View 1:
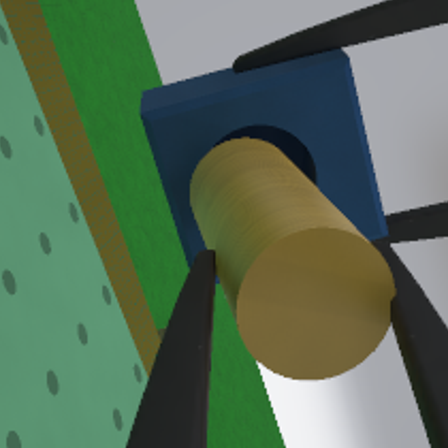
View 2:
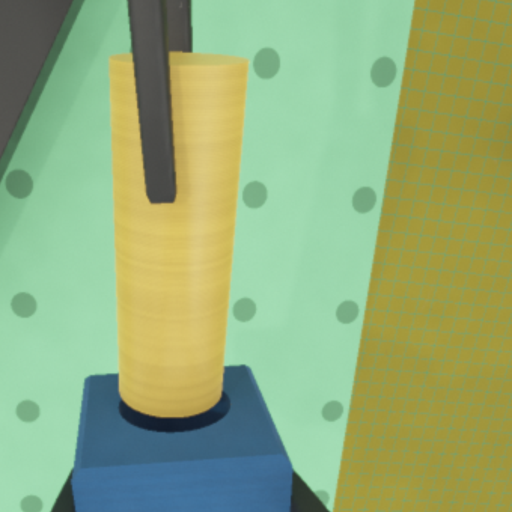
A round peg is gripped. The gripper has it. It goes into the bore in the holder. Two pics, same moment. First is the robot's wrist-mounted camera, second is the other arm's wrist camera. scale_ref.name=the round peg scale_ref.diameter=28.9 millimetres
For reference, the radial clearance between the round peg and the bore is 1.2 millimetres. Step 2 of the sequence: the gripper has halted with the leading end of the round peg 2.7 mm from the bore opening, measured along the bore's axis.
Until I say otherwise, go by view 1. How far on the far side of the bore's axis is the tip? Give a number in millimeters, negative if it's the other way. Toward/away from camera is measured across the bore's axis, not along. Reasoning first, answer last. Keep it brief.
View 1: tip at (244, 191), bore at (258, 181)
View 2: tip at (170, 388), bore at (174, 403)
Let g be the gap along the axis, d the offset away from view 1's camera, and s the offset to the right in view 1
s ≈ -4.4 mm
In view 1 it looks 1.5 mm out along the axis: 0.33 g + 0.94 d + 0.03 s = 1.5
In view 2 it looks 4.4 mm out along the axis: 0.88 g - 0.02 d - 0.47 s = 4.4
Solving: g = 2.7 mm, d = 0.8 mm
=> +0.8
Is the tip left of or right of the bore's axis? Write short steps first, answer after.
Tip at (244, 191), bore at (258, 181)
Gap along the axis ≈ 2.7 mm
Pushed straight in, it lands at (243, 188)
Its miss has a component of 16.5 px left
Scale that way ≈ 3.77 px/mm
Offset = 16.5 / 3.77 = 4.4 mm
=> left
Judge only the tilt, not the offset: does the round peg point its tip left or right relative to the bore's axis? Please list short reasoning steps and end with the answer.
Tip at (244, 191)
50 mm back along its center line: (282, 251)
If it were straight, that would be at (263, 270)
The difference has a component of 23.4 px right
At about 4.79 px/mm, that's 23.4 / 4.79 = 4.9 mm
Its rear end leans asin(4.9 / 50) = 6° that way, so its tip points left
=> left
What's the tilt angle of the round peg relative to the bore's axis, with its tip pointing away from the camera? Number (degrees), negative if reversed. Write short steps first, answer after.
If it were straight, the round peg would be seen about 20° from end-on
It's seen about 17° from end-on
Its rear end leans 20 - 17 = 3° toward the camera, so its tip points away from the camera
=> +3
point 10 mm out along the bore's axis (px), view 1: (262, 194)
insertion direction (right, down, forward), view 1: [-0.14, -0.33, 0.93]
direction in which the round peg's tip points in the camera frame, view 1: [-0.22, -0.25, 0.94]
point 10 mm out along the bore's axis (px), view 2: (173, 371)
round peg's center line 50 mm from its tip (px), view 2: (175, 207)
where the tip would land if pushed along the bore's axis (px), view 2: (170, 396)
